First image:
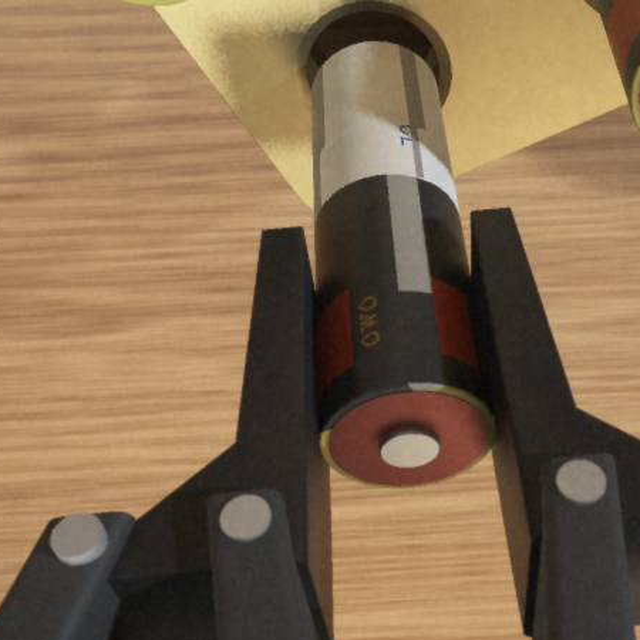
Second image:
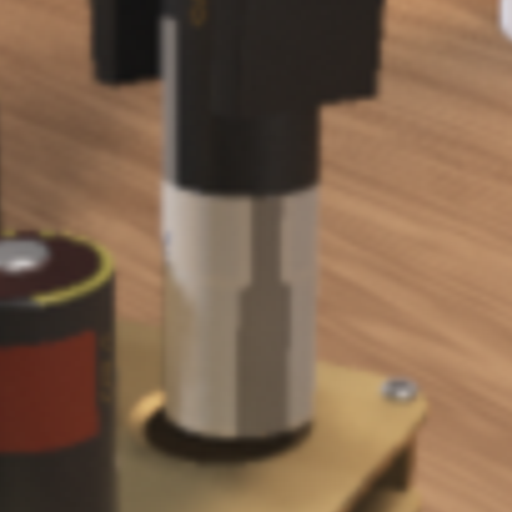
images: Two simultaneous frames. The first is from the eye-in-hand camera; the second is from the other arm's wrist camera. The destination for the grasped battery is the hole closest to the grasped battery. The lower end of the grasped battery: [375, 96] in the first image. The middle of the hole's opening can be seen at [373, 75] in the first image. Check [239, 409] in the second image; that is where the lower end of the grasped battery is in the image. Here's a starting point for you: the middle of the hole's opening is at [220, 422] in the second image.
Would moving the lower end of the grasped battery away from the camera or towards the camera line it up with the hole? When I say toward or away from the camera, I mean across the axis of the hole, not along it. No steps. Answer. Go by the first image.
Towards
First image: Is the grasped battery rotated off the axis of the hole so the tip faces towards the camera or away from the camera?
Towards
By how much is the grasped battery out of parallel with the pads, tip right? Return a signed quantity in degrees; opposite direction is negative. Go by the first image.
0.0
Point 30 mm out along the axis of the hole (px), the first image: [370, 185]
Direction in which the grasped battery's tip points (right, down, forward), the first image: [-0.11, -0.75, 0.65]
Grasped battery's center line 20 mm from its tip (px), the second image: [240, 273]
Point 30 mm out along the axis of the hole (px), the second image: [221, 219]
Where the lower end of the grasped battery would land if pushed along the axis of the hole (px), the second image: [239, 415]
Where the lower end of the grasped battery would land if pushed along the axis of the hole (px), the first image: [375, 94]
